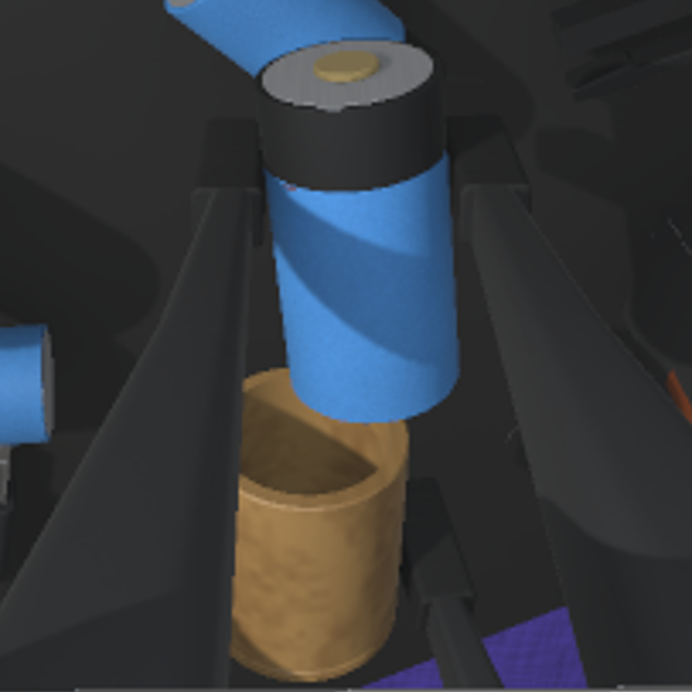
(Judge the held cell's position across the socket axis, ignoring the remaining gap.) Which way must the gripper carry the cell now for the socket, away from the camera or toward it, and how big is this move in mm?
Toward the camera, 1.9 mm.
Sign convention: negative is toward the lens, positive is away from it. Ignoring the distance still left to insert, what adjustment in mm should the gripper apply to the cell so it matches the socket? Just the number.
-1.9
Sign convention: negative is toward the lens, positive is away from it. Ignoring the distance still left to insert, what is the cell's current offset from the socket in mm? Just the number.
1.9
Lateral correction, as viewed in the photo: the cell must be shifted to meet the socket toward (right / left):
Left
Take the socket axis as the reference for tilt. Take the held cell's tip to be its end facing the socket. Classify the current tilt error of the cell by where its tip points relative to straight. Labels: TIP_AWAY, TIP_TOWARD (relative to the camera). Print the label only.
TIP_TOWARD
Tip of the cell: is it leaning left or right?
Right.
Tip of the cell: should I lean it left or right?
Left.
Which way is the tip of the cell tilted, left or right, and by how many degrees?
Right, 7 degrees
